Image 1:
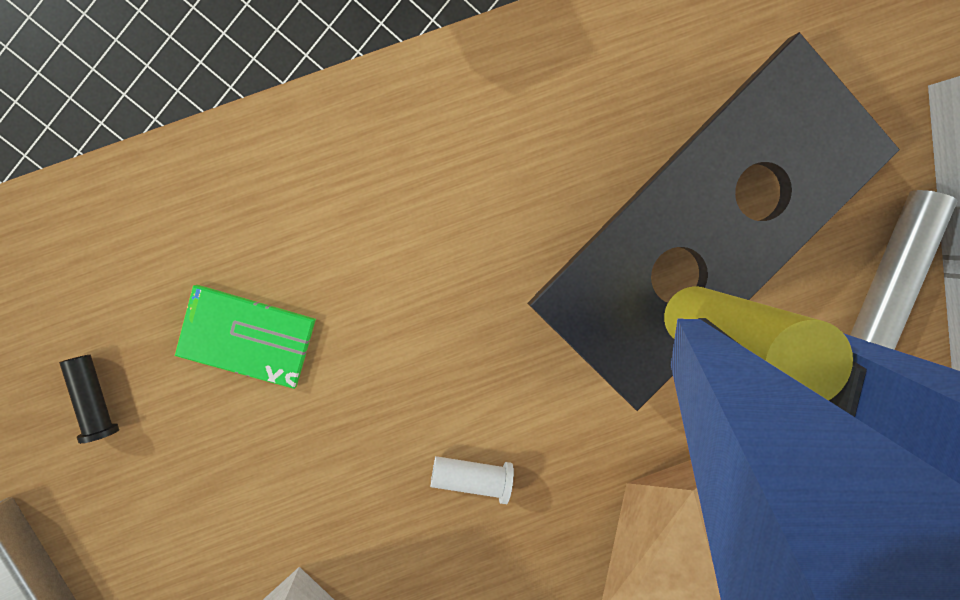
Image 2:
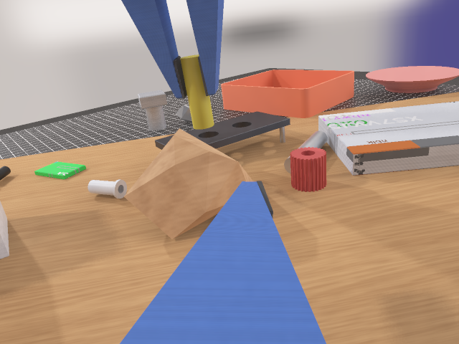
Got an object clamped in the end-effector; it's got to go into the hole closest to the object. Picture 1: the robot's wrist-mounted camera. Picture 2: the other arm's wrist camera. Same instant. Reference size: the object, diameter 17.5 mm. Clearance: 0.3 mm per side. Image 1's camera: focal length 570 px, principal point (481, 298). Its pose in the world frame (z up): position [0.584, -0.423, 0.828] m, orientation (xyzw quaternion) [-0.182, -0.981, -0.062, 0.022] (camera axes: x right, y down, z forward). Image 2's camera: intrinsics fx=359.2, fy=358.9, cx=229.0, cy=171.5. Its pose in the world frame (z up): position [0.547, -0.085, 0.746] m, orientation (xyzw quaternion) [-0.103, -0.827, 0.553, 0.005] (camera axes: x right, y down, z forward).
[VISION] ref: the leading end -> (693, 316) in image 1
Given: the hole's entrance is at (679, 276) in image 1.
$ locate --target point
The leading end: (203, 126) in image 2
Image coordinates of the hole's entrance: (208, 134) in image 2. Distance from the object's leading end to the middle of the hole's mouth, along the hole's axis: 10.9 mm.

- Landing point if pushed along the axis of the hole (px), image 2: (205, 138)
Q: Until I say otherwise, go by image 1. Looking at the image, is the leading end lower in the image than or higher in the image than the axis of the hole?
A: Lower
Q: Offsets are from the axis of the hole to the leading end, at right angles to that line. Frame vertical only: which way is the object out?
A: Toward the bottom
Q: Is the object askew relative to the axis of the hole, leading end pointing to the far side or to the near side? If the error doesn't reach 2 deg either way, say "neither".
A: neither
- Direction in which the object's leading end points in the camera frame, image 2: [0.14, 0.90, 0.40]
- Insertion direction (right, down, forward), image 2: [0.11, 0.92, 0.39]
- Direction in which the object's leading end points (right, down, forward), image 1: [-0.04, -0.14, 0.99]
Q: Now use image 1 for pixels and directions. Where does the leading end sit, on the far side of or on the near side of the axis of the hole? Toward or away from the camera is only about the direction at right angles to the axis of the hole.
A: Far side
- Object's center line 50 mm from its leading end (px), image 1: (792, 356)
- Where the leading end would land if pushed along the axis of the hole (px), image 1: (678, 311)
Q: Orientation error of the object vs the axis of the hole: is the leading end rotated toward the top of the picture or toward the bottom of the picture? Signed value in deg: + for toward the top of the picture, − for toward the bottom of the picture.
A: 1.7
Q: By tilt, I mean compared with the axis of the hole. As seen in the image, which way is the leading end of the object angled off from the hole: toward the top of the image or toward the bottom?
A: top
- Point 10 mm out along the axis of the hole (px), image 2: (206, 123)
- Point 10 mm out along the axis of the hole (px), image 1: (693, 278)
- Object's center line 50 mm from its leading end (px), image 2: (192, 64)
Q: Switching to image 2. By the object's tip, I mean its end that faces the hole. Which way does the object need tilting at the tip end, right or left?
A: Left
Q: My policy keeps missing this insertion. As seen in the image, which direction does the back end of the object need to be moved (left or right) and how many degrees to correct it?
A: Right, 2.0 degrees
